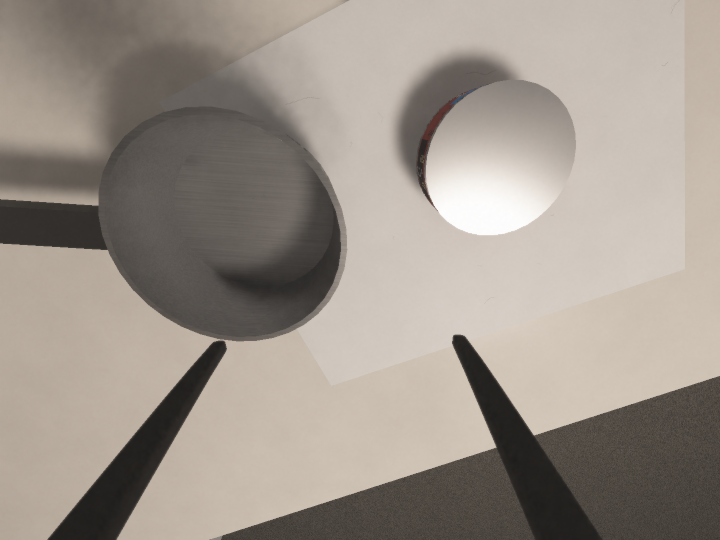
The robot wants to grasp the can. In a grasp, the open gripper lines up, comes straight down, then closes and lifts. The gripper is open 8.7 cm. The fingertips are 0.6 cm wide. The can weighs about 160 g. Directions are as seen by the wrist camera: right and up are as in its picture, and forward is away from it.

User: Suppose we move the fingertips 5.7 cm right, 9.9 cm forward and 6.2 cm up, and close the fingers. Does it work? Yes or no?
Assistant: No

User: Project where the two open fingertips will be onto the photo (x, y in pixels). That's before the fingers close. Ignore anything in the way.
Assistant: (367, 223) and (493, 219)

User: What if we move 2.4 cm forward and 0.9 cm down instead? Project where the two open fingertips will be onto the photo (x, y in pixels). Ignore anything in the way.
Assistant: (248, 353) and (437, 348)

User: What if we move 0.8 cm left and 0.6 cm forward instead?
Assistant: (212, 342) and (429, 336)
